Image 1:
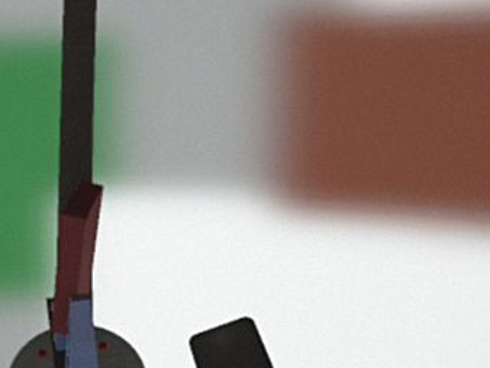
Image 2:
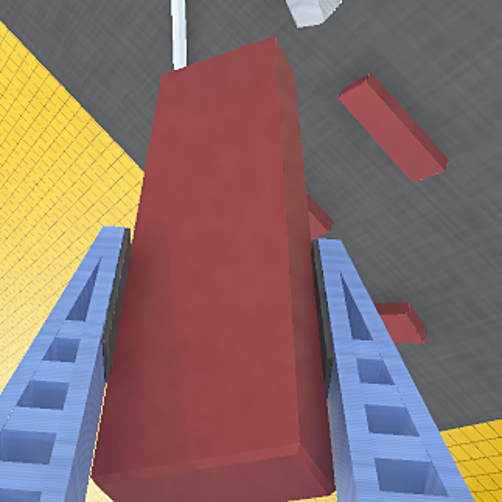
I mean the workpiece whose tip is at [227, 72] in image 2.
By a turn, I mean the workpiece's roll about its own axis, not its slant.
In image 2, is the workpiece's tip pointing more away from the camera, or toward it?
away
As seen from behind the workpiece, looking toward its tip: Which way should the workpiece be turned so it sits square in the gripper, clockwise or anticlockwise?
clockwise
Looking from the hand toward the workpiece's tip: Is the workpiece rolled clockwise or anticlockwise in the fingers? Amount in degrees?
26.3° anticlockwise
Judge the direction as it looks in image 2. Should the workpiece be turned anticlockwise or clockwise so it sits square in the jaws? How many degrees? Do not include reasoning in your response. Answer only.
26.3° clockwise
